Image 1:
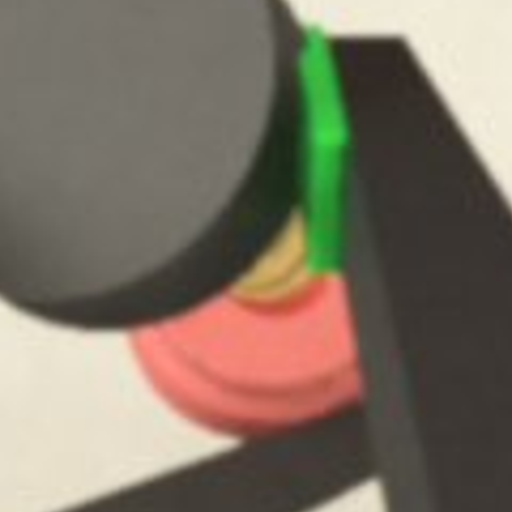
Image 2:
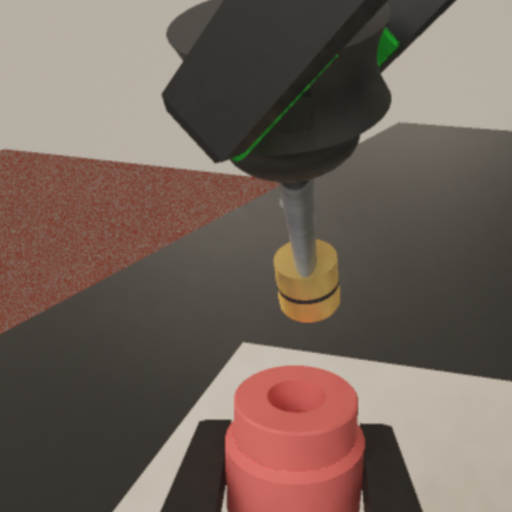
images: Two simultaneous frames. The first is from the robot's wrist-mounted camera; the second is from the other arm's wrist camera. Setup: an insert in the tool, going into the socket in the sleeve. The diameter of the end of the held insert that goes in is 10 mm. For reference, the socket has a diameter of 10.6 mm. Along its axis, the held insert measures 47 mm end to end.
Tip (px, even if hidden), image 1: (266, 237)
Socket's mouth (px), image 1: (274, 256)
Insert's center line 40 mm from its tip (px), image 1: (95, 107)
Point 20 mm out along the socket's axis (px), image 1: (293, 202)
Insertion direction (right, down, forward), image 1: [0.00, 0.31, 0.95]
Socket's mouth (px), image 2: (296, 395)
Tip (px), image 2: (310, 301)
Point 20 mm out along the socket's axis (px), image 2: (299, 292)
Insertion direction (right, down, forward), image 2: [-0.03, 0.95, 0.32]
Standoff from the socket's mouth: 20 mm
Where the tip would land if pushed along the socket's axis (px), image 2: (306, 405)
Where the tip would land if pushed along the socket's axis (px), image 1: (249, 288)

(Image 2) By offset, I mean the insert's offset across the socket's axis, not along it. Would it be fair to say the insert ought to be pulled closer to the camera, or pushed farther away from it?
pushed

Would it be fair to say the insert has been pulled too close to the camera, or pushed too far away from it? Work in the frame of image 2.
pulled

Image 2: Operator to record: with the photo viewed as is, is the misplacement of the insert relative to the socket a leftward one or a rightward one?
Rightward

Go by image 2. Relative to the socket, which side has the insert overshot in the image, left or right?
Right

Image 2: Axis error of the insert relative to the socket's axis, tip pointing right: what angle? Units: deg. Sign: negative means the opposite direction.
6

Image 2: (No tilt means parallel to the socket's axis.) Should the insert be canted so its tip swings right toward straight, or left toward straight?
Left

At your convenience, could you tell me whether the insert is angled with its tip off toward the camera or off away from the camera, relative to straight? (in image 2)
Away

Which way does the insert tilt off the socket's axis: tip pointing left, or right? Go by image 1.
Right
